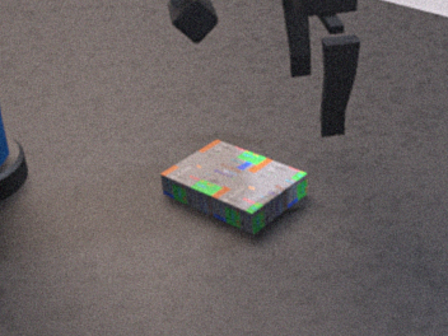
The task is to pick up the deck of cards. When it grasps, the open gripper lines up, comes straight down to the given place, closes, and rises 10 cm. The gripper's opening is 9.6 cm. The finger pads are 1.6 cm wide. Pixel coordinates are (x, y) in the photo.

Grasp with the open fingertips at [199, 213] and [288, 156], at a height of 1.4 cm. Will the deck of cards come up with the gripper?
Yes.
